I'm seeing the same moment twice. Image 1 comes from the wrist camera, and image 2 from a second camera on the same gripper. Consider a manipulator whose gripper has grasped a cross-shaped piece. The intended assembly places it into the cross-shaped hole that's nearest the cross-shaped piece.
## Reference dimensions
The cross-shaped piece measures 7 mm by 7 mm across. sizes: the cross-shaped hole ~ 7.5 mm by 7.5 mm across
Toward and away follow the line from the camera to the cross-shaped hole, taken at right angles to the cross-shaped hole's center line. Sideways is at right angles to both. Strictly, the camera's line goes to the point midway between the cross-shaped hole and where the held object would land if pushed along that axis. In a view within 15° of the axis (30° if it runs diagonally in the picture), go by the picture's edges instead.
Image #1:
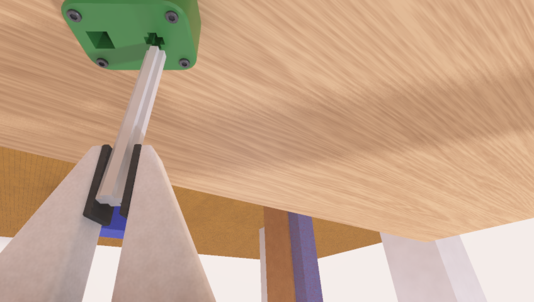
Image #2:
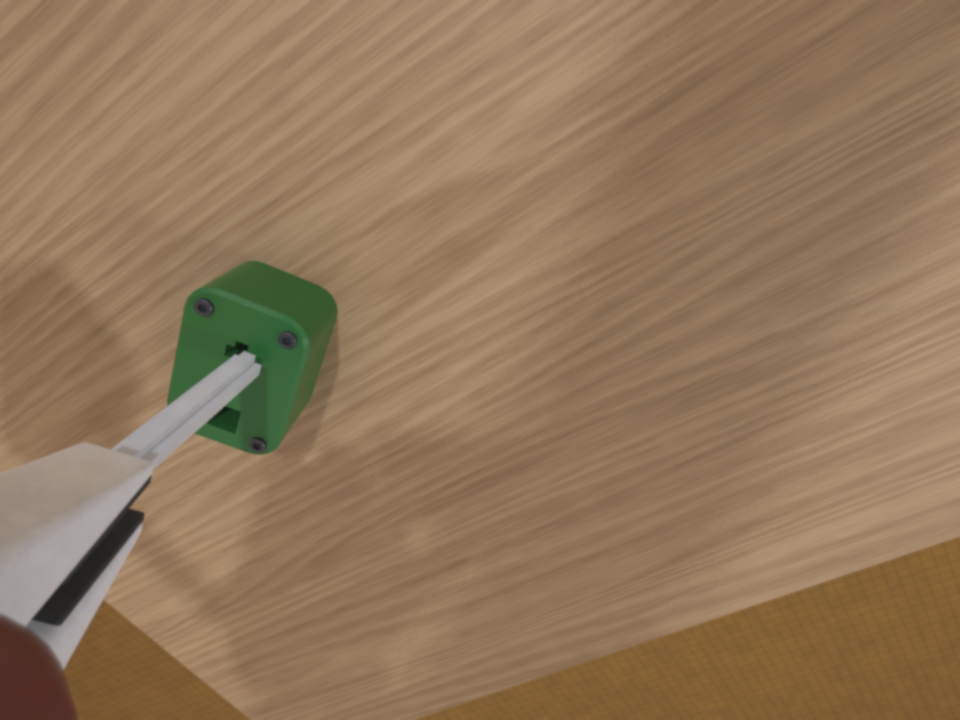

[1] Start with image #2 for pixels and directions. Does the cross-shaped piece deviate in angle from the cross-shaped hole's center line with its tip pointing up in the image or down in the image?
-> down
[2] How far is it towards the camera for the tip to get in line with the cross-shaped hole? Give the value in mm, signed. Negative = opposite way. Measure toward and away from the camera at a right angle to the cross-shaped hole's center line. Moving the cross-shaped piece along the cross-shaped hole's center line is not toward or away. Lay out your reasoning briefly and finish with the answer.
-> Image #2: tip at (247, 364), cross-shaped hole at (239, 355)
Image #1: tip at (156, 53), cross-shaped hole at (154, 40)
Let g be the gap along the axis, d the offset away from image #2's camera, and s the offset downward in image #2
s ≈ 3.1 mm
In image #2 it looks 0.5 mm out along the axis: 0.6 g + 0.8 d - 0.01 s = 0.5
In image #1 it looks 2.0 mm across the axis (right is positive): -1.0 d + 0.04 s = 2.0
Solving: g = 3.4 mm, d = -1.9 mm
Answer: -1.9
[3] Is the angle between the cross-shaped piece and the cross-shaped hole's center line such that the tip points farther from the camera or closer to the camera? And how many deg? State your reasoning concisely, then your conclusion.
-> If it were straight, the cross-shaped piece would be seen about 37° from end-on
It's seen about 38° from end-on
Its tail end leans 38 - 37 = 1° farther from the camera, so its tip points closer to the camera
Answer: closer, 1 degree
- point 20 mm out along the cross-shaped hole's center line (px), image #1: (145, 74)
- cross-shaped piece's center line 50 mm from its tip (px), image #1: (126, 152)
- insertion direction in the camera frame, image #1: [-0.05, -0.85, 0.53]
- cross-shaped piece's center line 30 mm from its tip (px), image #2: (173, 425)
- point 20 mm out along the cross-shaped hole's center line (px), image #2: (198, 392)
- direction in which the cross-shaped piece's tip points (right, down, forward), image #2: [0.11, -0.41, 0.91]
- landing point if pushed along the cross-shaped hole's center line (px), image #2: (253, 359)
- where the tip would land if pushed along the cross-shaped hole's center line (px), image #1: (158, 48)
